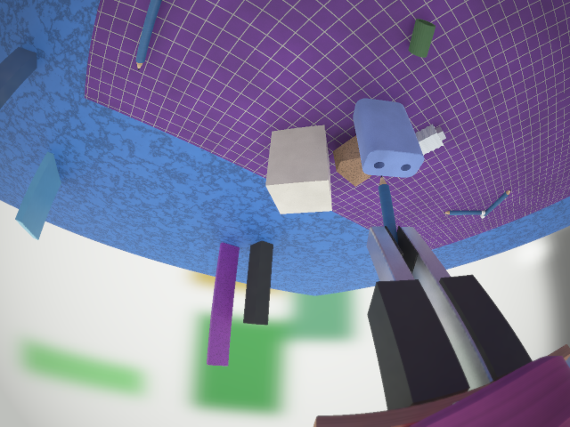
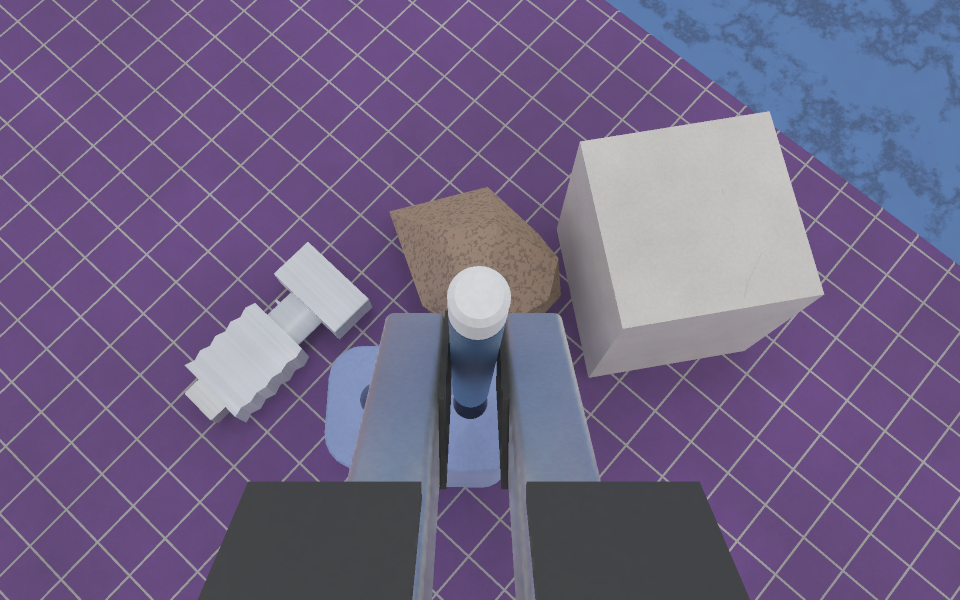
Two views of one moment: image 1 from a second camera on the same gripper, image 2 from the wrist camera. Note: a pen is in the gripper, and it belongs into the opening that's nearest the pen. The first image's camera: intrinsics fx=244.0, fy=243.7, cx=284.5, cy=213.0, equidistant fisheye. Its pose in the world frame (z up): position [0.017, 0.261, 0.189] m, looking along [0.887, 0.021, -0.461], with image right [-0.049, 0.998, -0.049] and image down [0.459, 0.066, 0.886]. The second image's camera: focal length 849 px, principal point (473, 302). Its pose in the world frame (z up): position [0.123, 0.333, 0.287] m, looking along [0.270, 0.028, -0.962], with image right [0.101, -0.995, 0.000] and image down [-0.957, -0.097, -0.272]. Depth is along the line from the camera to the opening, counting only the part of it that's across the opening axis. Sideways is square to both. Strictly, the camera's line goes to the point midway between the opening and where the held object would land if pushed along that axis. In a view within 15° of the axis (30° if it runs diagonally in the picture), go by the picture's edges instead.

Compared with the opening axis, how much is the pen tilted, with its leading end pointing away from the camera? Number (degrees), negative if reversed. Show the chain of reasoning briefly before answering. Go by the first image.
If it were straight, the pen would be seen about 55° from end-on
It's seen about 53° from end-on
Its rear end leans 55 - 53 = 2° towards the camera, so its leading end points away from the camera
=> +2

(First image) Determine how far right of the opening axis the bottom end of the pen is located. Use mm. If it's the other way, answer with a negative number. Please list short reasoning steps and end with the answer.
Leading end at (381, 175), opening at (379, 165)
Gap along the axis ≈ 10.6 mm
Pushed straight in, it lands at (379, 165)
Its miss has a component of 0.0 px right
Scale that way ≈ 1.21 px/mm
Offset = 0.0 / 1.21 = 0.0 mm
=> 0.0
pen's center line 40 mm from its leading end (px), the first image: (389, 221)
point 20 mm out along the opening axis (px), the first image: (383, 185)
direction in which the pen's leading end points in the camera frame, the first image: [0.07, -0.87, 0.49]
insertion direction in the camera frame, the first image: [0.05, -0.89, 0.46]
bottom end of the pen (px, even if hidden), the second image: (470, 395)
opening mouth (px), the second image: (470, 401)
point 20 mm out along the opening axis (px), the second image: (469, 388)
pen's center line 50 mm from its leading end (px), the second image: (473, 360)
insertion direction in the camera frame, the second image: [0.00, 0.27, 0.96]
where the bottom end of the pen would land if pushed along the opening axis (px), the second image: (470, 402)

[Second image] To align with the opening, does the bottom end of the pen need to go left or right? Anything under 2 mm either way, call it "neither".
neither
